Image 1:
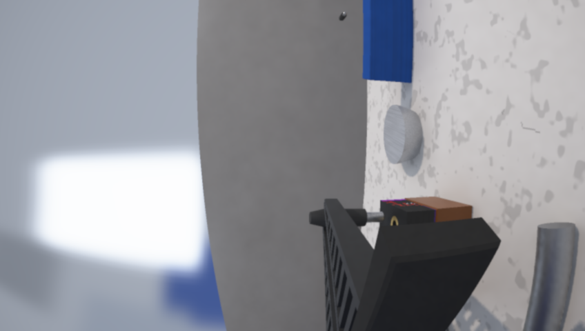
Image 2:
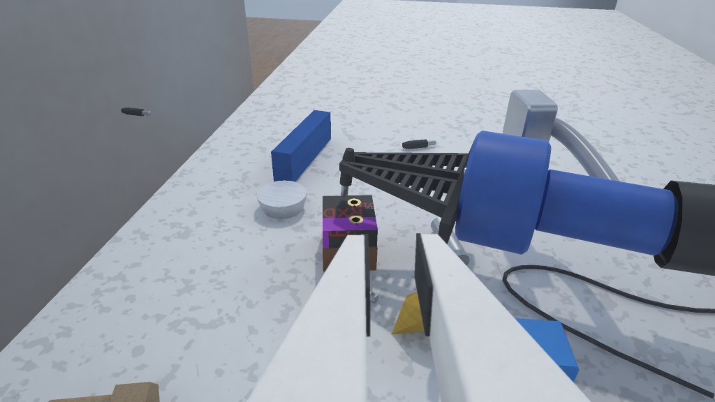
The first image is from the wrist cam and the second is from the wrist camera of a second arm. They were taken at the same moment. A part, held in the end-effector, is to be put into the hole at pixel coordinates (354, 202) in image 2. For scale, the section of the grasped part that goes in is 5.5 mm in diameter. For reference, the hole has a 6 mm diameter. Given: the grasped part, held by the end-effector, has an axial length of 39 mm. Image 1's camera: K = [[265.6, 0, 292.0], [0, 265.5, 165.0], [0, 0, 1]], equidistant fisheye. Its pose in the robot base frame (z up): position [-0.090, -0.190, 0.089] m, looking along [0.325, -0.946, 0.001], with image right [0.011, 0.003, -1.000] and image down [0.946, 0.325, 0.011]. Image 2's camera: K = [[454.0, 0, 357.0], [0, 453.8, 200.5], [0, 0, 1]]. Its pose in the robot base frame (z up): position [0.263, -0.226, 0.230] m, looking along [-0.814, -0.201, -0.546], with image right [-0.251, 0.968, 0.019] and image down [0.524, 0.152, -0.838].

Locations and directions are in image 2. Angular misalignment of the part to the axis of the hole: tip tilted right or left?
left

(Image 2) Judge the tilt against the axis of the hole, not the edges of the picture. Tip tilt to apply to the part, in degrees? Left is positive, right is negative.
-6°

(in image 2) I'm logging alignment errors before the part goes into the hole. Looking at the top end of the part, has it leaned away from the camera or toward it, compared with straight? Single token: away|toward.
away

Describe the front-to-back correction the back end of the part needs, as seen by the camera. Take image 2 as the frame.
Leaning toward the camera

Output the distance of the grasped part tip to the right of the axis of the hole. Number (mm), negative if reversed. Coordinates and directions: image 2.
-7.9

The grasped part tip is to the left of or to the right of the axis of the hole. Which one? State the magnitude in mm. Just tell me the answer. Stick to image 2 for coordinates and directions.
left, 7.9 mm

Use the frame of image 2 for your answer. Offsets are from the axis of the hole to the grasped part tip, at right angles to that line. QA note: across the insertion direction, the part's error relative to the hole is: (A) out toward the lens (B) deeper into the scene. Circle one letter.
B
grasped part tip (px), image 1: (383, 216)
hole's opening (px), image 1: (394, 226)
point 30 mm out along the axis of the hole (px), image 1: (336, 229)
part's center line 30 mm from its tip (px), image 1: (328, 217)
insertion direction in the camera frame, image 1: [1.00, -0.01, 0.00]
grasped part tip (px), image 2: (343, 196)
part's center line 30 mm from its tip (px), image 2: (348, 160)
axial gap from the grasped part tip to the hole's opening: 3.7 mm
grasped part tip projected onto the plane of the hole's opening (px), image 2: (343, 200)
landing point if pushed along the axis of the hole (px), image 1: (389, 216)
